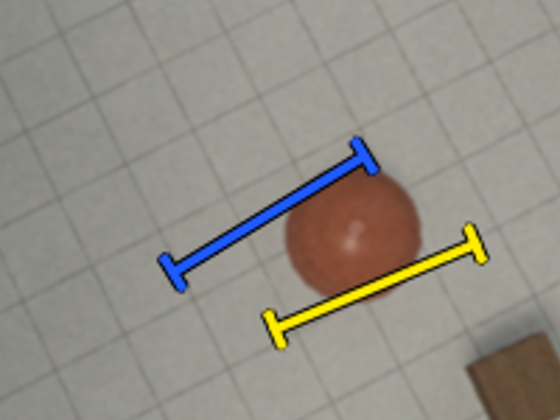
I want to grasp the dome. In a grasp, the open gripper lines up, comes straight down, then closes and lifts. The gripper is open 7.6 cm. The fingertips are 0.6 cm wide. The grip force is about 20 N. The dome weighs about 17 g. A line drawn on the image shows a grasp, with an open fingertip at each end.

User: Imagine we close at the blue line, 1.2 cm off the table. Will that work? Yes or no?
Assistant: No
